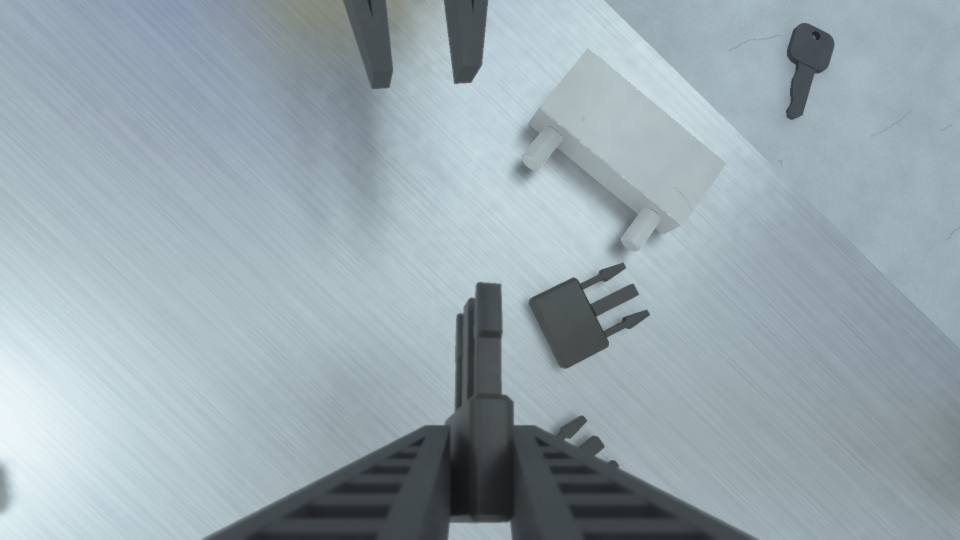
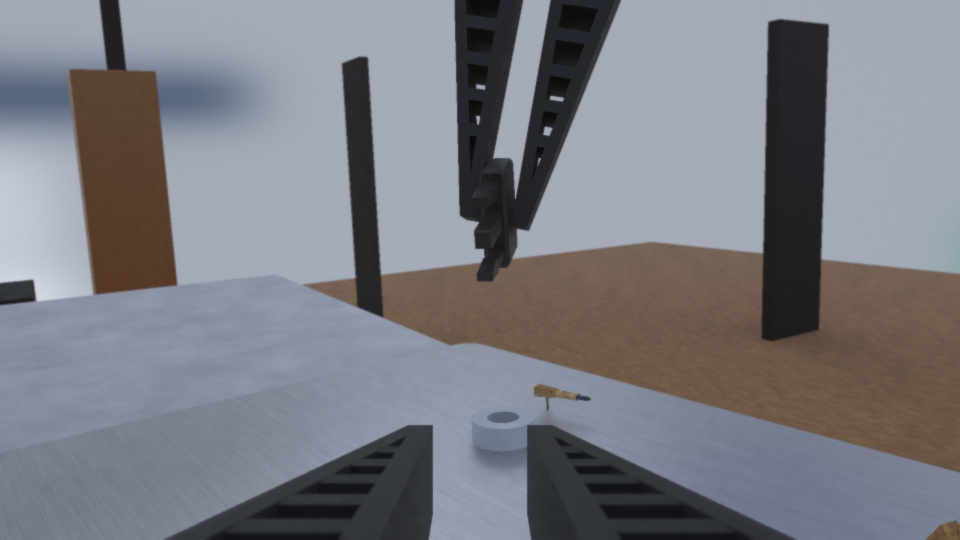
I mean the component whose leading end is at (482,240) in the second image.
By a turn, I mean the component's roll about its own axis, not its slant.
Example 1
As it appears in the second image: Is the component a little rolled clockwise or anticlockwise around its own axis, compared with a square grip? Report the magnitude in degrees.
anticlockwise, 11.6°

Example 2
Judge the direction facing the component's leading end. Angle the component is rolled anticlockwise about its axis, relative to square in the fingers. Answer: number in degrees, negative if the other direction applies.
11.6

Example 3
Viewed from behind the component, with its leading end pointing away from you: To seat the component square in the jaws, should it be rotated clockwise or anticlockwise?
anticlockwise
